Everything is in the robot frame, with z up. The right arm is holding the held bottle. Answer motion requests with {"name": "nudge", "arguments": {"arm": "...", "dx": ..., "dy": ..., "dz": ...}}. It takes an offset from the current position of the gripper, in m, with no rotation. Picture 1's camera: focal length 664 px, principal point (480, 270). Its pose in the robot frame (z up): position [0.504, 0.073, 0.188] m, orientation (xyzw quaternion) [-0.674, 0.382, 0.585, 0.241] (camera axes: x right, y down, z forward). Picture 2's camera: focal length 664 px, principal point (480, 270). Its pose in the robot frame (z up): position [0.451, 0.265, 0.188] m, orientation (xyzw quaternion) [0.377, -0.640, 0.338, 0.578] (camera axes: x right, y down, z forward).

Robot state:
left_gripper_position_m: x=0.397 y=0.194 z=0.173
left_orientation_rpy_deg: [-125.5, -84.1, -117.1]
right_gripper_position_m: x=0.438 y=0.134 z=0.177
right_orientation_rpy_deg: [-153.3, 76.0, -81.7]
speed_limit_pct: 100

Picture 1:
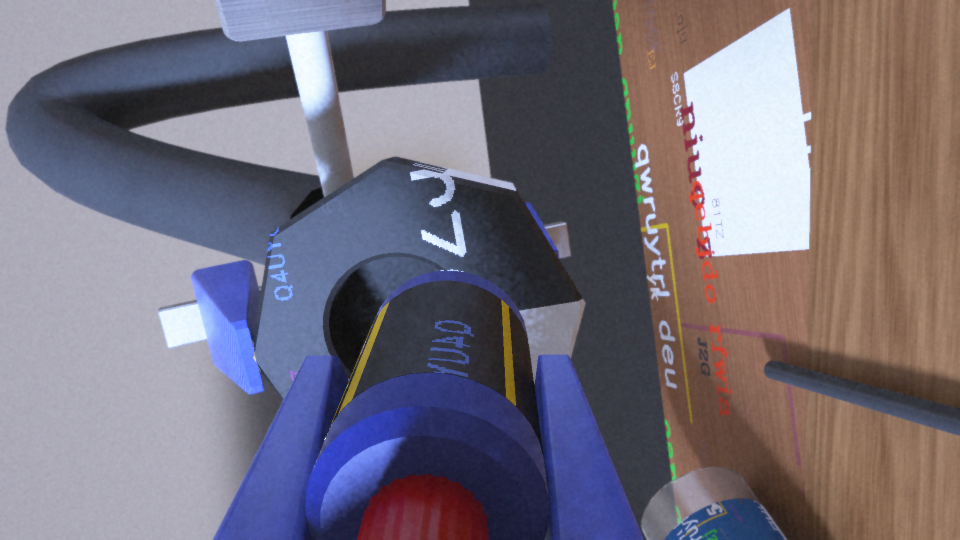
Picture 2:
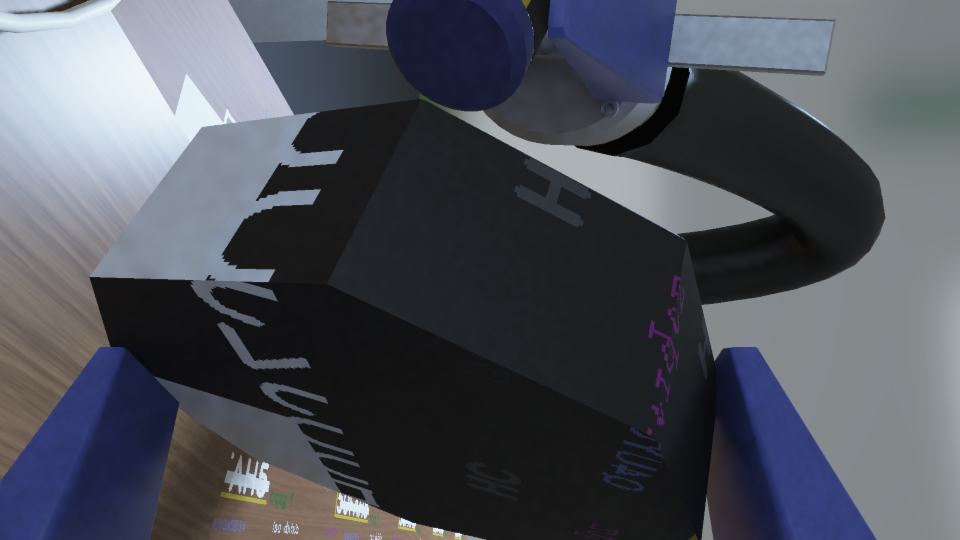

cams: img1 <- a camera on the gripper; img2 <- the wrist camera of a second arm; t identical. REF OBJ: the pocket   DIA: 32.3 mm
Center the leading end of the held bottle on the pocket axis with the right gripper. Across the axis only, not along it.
{"name": "nudge", "arguments": {"arm": "right", "dx": -0.010, "dy": -0.001, "dz": 0.014}}
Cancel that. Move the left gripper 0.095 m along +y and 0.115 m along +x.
{"name": "nudge", "arguments": {"arm": "left", "dx": 0.115, "dy": 0.095, "dz": 0.000}}
